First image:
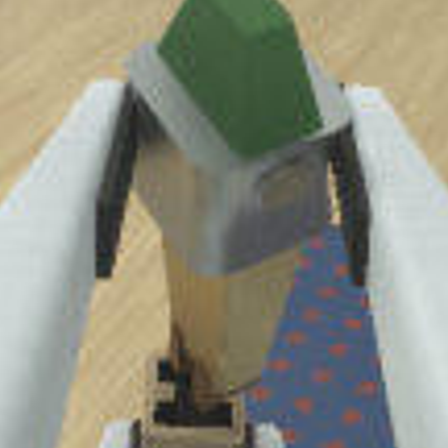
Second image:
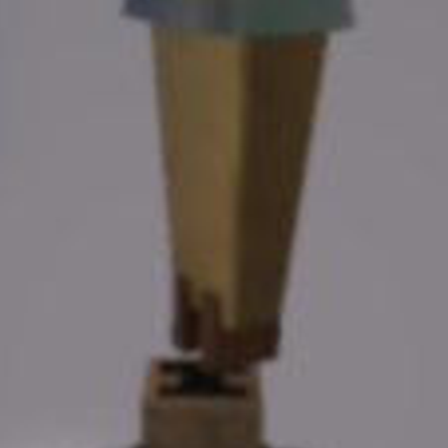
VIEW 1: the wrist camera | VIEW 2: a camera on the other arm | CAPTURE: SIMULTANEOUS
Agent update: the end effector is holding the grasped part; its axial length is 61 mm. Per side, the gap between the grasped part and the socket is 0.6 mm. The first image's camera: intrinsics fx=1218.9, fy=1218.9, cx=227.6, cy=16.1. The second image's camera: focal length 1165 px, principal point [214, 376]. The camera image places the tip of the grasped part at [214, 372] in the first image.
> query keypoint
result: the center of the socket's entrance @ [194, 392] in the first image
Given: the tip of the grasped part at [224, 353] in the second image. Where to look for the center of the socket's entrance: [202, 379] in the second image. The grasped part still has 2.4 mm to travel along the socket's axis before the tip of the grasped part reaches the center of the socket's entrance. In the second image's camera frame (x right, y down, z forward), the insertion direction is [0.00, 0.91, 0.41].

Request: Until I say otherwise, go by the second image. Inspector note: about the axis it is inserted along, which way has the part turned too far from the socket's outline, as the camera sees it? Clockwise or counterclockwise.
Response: counterclockwise

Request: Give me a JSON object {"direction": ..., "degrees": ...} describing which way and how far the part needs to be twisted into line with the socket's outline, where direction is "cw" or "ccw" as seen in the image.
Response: {"direction": "cw", "degrees": 31.5}

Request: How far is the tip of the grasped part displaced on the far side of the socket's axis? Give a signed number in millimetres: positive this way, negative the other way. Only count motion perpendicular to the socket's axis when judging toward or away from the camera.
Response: 1

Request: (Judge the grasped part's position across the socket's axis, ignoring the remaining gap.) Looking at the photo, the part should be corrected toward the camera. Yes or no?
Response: Yes

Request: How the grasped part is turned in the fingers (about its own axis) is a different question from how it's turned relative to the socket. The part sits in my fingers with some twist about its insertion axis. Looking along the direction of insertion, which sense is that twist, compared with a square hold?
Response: Counterclockwise

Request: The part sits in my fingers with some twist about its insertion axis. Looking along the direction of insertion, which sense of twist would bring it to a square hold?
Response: Clockwise
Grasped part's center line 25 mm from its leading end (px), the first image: [224, 247]
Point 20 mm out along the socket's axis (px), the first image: [196, 296]
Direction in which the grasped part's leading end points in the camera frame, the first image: [-0.05, 0.75, 0.65]
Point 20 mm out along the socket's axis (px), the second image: [202, 196]
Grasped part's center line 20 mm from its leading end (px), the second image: [231, 170]
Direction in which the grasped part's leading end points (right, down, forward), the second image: [-0.03, 0.91, 0.41]
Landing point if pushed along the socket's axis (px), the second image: [224, 373]
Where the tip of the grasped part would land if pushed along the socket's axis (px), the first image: [213, 383]

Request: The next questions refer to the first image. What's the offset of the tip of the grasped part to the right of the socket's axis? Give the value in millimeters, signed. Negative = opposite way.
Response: 2

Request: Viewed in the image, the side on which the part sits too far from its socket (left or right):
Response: Right
